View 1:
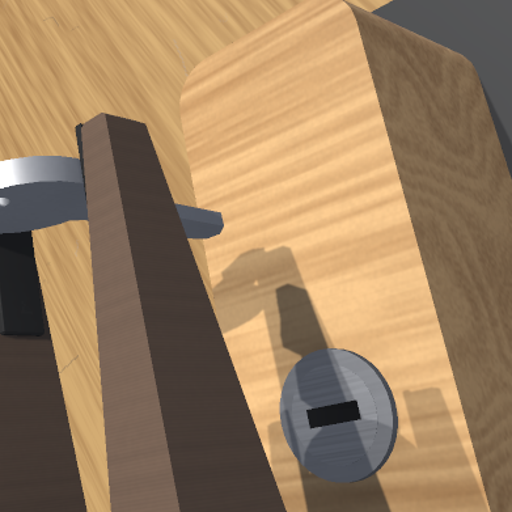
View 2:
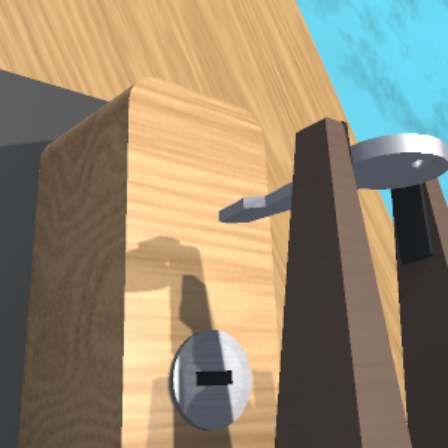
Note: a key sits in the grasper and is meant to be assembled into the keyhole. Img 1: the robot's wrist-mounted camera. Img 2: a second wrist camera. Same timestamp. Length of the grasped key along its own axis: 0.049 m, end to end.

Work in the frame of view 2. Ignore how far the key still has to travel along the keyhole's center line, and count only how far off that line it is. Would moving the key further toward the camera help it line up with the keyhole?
Yes
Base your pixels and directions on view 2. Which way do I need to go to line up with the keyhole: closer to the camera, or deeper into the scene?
Closer to the camera.
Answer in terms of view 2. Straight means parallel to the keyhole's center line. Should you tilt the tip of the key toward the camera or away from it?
away
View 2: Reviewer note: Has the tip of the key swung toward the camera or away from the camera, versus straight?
The tip has swung 5° toward the camera.
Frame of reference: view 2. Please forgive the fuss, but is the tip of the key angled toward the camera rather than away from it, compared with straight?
Yes
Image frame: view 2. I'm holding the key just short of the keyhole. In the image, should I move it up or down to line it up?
down
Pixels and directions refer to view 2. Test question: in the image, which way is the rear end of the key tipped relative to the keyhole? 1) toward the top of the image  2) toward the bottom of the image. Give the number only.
2
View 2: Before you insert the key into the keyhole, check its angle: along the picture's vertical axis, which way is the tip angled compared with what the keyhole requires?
Up
